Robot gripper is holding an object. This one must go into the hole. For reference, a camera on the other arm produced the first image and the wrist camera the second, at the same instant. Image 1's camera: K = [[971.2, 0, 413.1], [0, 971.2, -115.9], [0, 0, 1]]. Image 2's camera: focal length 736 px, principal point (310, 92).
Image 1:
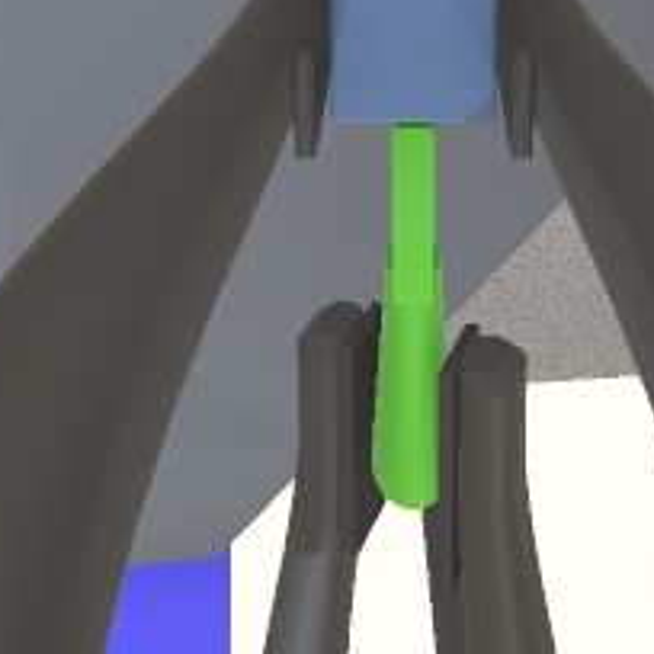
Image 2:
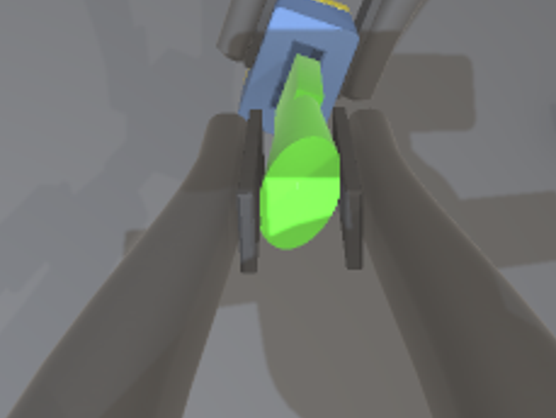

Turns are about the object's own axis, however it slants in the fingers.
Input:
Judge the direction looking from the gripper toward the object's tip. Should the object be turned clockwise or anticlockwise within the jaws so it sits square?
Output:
anticlockwise
